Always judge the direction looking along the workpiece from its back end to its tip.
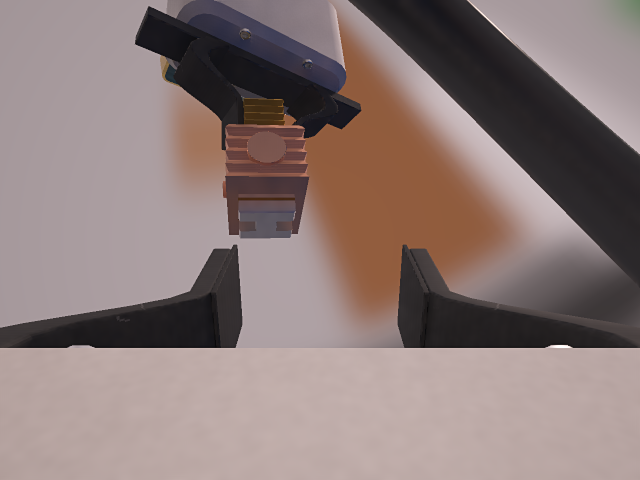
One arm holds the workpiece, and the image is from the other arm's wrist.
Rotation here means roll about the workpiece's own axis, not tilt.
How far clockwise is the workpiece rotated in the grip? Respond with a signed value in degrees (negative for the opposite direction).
27
